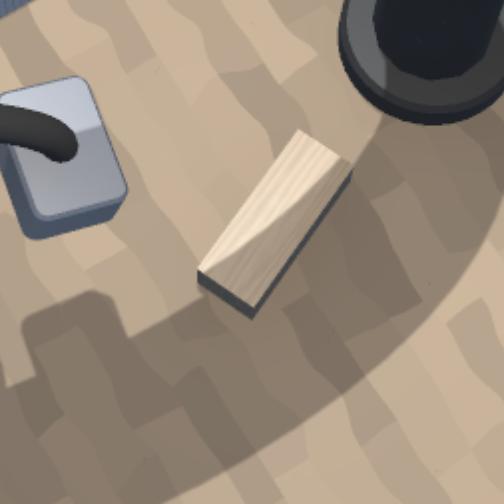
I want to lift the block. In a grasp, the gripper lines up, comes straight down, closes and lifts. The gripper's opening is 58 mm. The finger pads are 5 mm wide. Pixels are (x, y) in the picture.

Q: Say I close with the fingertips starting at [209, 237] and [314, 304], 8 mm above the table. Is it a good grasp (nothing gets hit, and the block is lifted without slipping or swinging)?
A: Yes
